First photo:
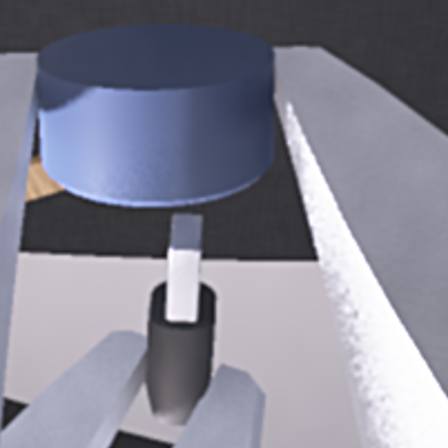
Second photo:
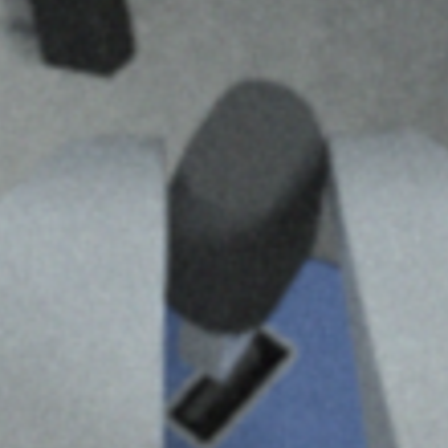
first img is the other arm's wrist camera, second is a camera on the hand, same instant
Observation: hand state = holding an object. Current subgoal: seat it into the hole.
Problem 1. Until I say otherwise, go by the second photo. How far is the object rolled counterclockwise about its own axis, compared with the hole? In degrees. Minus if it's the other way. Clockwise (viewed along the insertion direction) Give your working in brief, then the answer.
Across its leading end, its midline runs from [212, 306] to [257, 329]
Matched to the hole, that would run from [215, 303] to [254, 333]
So it's rolled about 10° counterclockwise
Answer: 10
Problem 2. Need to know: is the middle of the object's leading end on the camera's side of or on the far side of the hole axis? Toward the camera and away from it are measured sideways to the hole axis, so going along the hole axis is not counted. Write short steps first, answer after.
The second photo: leading end at [234, 318], hole at [229, 383]
The first photo: leading end at [186, 230], hole at [184, 163]
Let g be the gap along the axis, d the offset away from the second photo's camera, and s the offset to the right in the second photo
s ≈ 0.7 mm
In the second photo it looks 5.8 mm out along the axis: 0.41 g + 0.91 d = 5.8
In the first photo it looks 10.0 mm out along the axis: 0.93 g - 0.31 d - 0.21 s = 10.0
Solving: g = 11.3 mm, d = 1.3 mm
Answer: Far side
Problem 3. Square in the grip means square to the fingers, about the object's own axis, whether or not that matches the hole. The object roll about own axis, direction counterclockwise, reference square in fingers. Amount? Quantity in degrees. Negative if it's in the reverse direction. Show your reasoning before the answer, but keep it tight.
Across its leading end, its midline runs from [212, 306] to [257, 329]
Square in the fingers, that would run from [209, 318] to [260, 317]
So it's rolled about 31° clockwise
Answer: -31
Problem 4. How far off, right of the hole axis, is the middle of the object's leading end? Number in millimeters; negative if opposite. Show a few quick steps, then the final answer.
Leading end at [234, 318], hole at [229, 383]
Gap along the axis ≈ 11.4 mm
Pushed straight in, it lands at [236, 370]
Its miss has a component of 7.3 px right
Scale that way ≈ 10.7 px/mm
Offset = 7.3 / 10.7 = 0.7 mm
Answer: 0.7
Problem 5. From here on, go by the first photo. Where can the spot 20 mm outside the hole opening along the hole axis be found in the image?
[186, 286]
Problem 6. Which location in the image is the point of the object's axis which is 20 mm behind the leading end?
[180, 345]
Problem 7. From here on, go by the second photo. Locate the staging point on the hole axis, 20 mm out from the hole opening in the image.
[225, 287]
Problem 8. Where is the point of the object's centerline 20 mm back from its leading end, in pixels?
[243, 214]
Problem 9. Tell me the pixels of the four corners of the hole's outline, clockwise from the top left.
[251, 321], [293, 352], [206, 447], [164, 415]
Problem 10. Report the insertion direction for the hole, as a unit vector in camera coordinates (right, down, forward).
[0.03, 0.62, 0.78]
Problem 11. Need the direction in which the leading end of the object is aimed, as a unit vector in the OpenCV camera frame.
[-0.02, 0.59, 0.80]
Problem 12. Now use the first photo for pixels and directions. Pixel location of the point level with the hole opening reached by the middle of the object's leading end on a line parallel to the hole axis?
[185, 159]
